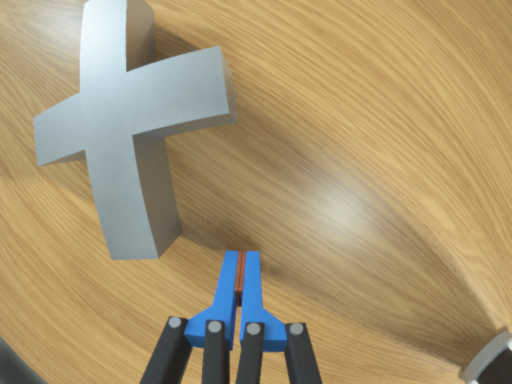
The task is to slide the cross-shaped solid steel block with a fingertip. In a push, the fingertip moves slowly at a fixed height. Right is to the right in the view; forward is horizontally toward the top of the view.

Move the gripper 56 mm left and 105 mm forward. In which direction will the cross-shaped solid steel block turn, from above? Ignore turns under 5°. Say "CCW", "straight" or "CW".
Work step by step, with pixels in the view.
The push goes from (243, 261) to (132, 55).
In the view, it goes mostly up.
The center of mass is at (123, 115). Projected to the push's height, it's at (130, 116).
The push's line passes right of the center of mass.
Pushing up, right of the center of mass, turns it counterclockwise.
Answer: CCW
